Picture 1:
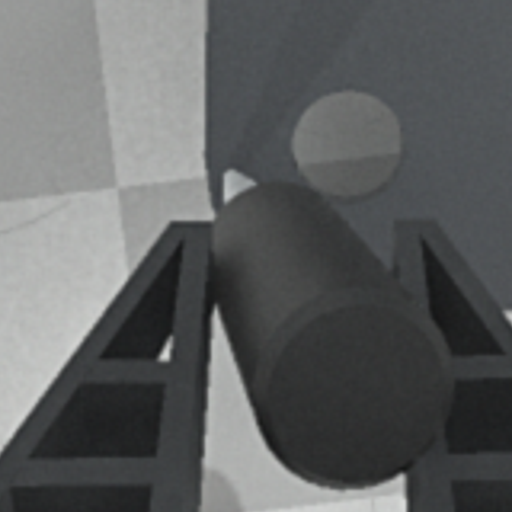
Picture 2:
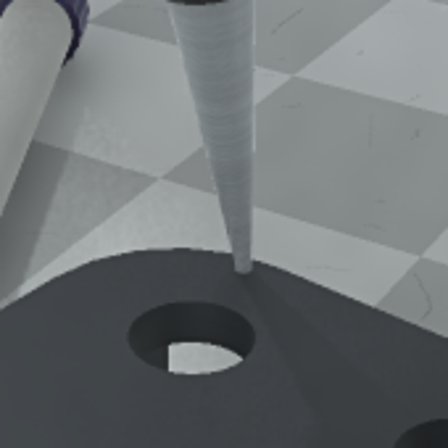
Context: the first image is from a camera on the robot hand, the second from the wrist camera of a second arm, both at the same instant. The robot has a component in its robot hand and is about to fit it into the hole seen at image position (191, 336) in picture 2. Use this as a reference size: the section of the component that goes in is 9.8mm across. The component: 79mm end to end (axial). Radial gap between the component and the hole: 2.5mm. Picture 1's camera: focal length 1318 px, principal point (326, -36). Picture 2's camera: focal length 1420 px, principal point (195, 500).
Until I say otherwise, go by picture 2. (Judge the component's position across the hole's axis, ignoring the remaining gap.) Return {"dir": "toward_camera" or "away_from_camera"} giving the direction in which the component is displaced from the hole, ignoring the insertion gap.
{"dir": "away_from_camera"}

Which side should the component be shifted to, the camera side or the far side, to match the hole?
The camera side, 14.5 mm.

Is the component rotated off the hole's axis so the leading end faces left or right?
right

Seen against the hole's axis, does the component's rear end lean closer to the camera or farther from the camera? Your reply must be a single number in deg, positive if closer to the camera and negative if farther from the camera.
+7

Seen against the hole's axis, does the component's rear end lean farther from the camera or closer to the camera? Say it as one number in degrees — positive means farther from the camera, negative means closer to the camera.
-7

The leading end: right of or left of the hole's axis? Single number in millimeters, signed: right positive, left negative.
+6.0
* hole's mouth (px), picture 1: (348, 148)
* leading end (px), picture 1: (231, 177)
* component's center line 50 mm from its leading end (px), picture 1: (293, 283)
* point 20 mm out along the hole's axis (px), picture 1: (353, 173)
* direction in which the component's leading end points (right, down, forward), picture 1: [-0.18, -0.04, 0.98]
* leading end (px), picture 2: (244, 268)
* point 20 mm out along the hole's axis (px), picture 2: (193, 179)
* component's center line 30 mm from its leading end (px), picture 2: (217, 47)
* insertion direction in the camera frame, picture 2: [-0.01, 0.76, 0.65]
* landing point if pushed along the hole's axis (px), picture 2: (244, 270)
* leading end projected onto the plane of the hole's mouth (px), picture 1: (231, 177)

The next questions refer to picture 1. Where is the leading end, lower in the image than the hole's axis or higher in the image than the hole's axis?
lower

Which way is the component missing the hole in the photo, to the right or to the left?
It's missing it to the left.
